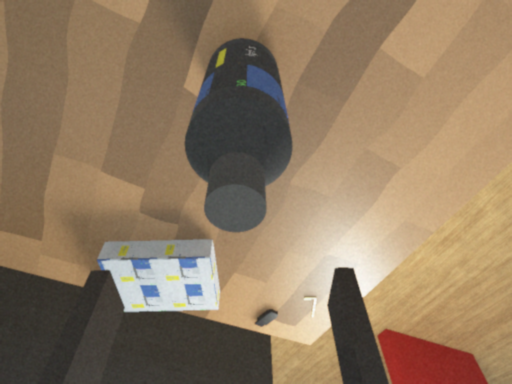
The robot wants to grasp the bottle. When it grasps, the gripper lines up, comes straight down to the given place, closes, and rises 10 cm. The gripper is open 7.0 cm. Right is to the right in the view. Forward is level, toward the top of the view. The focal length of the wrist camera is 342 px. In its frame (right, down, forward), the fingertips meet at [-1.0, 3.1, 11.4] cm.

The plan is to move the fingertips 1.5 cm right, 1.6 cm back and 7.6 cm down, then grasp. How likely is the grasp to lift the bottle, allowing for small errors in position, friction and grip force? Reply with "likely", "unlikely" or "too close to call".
too close to call

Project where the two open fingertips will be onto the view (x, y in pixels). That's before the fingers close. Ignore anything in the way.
[198, 187] and [328, 186]
